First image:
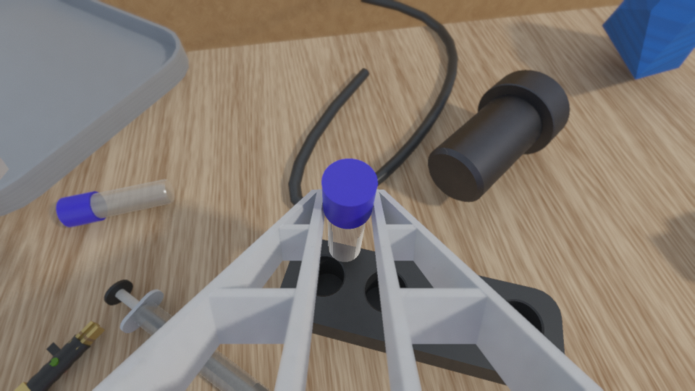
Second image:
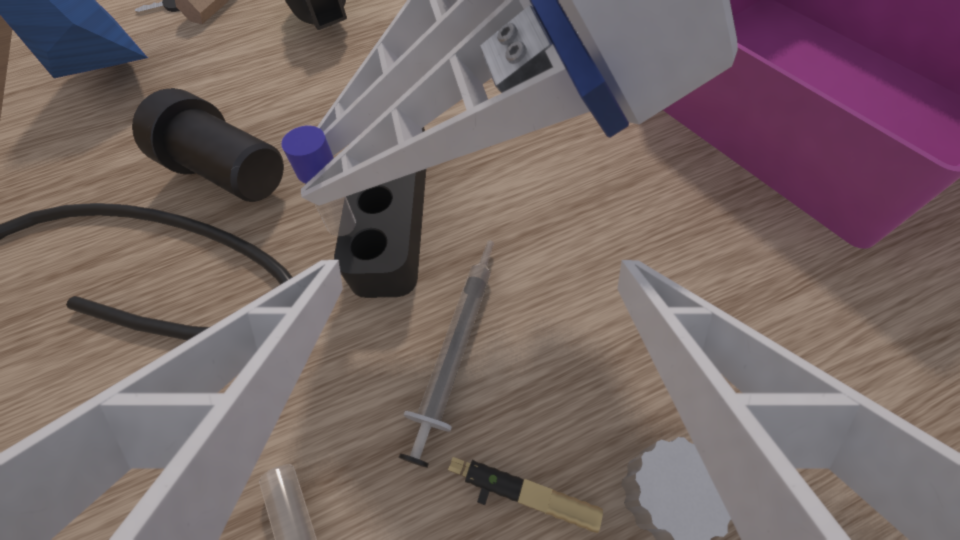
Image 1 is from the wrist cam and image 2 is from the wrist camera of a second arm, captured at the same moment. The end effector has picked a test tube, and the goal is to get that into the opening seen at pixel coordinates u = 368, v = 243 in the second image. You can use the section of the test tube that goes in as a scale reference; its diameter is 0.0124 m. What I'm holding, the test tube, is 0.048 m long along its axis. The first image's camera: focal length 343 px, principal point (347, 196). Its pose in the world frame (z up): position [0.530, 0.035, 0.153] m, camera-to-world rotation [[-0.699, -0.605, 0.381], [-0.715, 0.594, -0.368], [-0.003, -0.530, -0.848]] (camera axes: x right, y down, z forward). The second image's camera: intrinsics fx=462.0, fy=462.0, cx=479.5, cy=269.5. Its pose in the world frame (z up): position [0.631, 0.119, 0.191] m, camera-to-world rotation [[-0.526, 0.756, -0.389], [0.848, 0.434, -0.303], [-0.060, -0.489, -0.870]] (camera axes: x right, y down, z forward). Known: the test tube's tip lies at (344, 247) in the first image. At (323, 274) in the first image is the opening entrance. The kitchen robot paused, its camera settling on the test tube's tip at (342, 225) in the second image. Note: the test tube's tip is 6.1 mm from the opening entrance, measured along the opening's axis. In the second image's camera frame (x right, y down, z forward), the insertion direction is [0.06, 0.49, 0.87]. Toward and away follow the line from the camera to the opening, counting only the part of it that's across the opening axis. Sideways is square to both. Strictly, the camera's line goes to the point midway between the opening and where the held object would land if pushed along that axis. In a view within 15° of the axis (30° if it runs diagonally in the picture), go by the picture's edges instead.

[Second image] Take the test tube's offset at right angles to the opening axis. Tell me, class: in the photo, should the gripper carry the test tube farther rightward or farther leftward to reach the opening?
It should carry it farther rightward.
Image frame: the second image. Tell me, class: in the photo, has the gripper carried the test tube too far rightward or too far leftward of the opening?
It has carried it too far leftward.
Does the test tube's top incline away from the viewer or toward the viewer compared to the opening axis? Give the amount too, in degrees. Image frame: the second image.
Away, 1 degree
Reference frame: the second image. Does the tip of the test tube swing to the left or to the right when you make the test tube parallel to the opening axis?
Right
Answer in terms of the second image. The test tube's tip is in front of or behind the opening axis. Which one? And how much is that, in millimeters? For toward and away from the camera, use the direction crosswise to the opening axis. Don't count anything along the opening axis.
Behind, 10.2 mm
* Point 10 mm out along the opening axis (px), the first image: (322, 265)
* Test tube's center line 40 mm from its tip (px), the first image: (348, 196)
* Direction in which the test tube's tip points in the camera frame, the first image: [-0.04, 0.49, 0.87]
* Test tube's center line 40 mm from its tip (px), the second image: (311, 157)
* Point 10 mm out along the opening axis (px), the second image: (361, 230)
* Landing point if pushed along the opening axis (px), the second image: (346, 233)
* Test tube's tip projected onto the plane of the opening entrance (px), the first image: (344, 253)
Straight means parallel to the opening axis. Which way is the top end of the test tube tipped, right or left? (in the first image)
It's tipped right.
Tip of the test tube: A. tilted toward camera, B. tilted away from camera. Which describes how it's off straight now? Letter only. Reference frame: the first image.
B
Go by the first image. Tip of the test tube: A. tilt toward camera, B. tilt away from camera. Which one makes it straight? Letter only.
A
